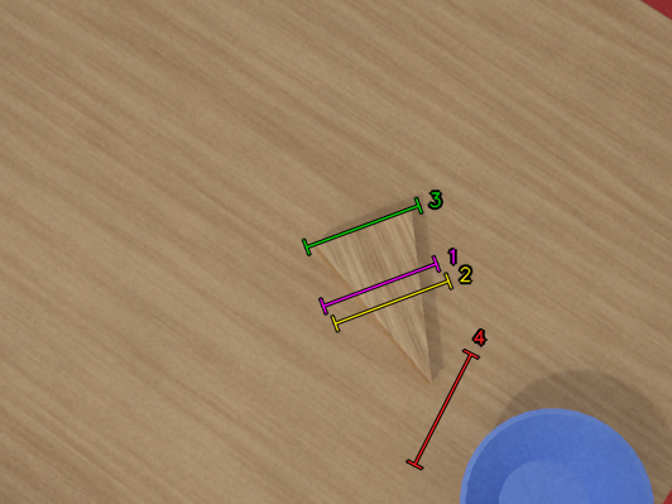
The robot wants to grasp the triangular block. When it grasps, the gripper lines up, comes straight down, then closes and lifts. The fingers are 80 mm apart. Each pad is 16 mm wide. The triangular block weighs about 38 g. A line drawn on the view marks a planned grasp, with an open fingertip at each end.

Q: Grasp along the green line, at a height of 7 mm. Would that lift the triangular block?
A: Yes
